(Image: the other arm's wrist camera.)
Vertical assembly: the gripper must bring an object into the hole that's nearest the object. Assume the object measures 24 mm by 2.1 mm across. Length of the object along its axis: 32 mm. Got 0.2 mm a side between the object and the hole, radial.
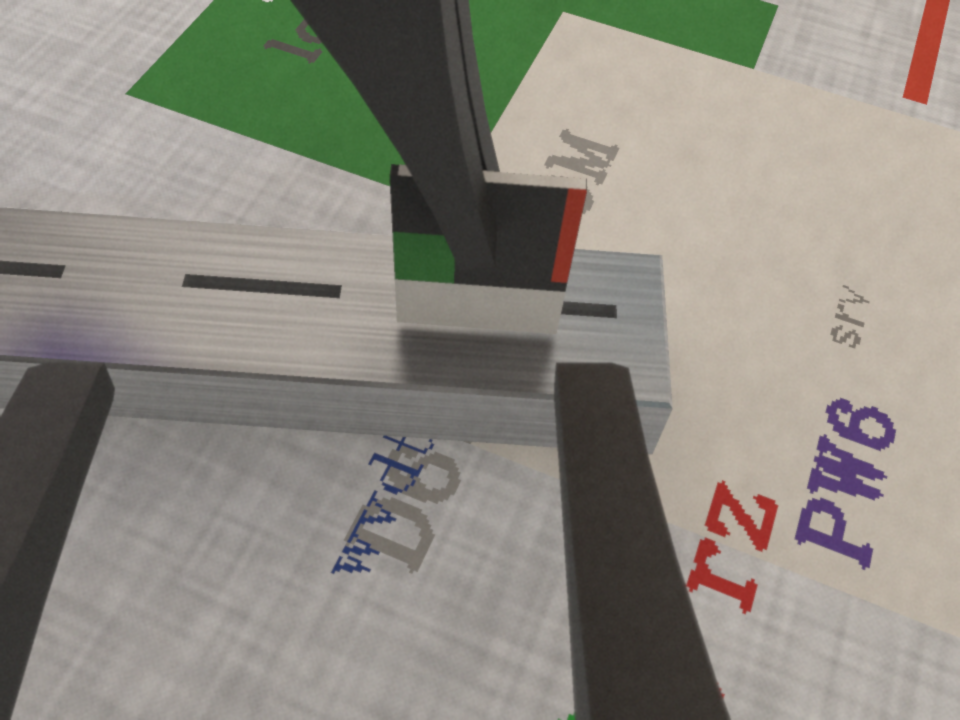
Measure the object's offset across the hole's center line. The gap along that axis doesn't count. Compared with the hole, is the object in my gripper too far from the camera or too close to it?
It's too close to the camera.
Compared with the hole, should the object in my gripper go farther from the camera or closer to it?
It should go farther from the camera.
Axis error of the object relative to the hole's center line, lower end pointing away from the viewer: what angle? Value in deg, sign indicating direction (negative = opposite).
1
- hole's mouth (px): (538, 306)
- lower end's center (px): (477, 323)
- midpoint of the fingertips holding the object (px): (482, 226)
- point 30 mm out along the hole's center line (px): (561, 168)
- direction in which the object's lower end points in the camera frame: [-0.05, 0.52, 0.85]
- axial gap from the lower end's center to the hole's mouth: 2 mm
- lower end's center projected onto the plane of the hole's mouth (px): (476, 330)
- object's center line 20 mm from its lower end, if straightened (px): (483, 236)
